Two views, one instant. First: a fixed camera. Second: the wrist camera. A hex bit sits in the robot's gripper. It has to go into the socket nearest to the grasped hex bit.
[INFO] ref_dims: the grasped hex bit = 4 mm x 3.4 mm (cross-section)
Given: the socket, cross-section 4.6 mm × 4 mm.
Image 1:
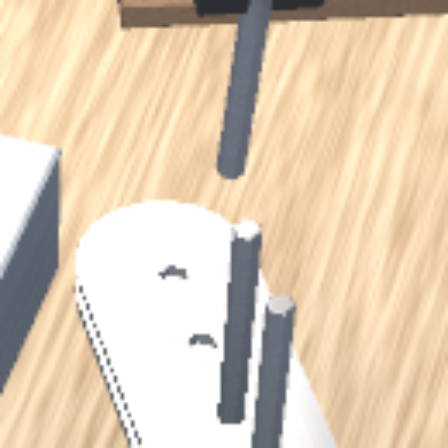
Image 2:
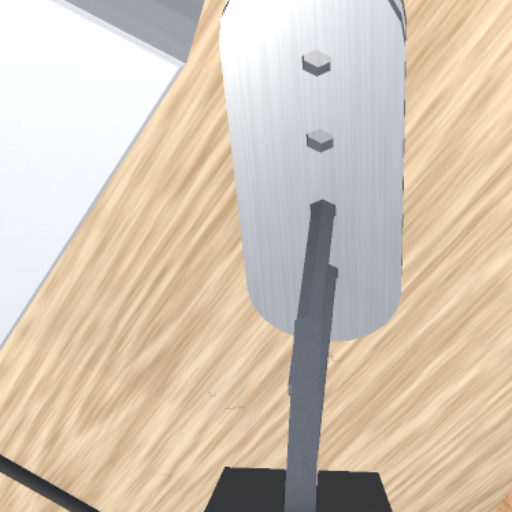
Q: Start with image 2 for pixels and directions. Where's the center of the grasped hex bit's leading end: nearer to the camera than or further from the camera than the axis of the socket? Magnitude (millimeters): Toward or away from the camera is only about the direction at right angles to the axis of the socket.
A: further, 1.7 mm
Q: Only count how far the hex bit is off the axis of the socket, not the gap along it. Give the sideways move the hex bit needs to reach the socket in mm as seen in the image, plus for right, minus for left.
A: -1.6 mm
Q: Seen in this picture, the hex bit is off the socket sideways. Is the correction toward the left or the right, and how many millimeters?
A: Toward the left, 1.6 mm
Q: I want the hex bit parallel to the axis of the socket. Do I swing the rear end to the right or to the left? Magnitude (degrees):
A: left, 3.4 degrees
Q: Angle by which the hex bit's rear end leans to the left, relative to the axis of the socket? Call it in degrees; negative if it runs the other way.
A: -3.4
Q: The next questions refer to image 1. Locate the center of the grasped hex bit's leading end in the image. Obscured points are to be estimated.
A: (229, 171)
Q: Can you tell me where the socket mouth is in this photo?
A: (201, 343)
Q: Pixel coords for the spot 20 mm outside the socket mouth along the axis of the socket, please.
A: (209, 244)
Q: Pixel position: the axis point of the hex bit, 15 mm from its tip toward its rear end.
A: (243, 85)
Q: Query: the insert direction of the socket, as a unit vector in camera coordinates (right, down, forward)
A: [0.01, 0.64, 0.77]
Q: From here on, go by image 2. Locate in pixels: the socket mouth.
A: (319, 140)
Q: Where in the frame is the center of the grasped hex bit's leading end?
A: (308, 324)
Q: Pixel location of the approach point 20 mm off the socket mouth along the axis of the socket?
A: (307, 232)
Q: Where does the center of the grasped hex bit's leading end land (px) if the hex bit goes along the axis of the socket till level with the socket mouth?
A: (329, 150)
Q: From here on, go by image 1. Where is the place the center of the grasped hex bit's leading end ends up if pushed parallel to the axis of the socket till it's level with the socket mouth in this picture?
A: (215, 351)
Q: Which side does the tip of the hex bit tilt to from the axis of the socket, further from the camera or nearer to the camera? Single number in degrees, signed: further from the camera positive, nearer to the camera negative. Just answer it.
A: -1.3
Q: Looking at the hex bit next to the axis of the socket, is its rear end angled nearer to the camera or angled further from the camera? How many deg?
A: further, 1.3 degrees
